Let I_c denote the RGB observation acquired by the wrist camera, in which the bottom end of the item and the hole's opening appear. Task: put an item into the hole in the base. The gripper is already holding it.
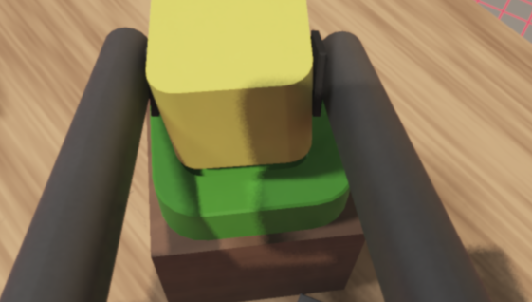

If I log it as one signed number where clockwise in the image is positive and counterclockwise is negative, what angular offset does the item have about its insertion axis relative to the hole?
5°
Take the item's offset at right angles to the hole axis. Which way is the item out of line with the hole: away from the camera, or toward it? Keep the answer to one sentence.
It is out of line toward the camera.
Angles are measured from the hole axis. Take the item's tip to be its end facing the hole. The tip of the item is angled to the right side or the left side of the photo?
It is angled to the right side.
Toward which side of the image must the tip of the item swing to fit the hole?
Left
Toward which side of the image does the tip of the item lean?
Right
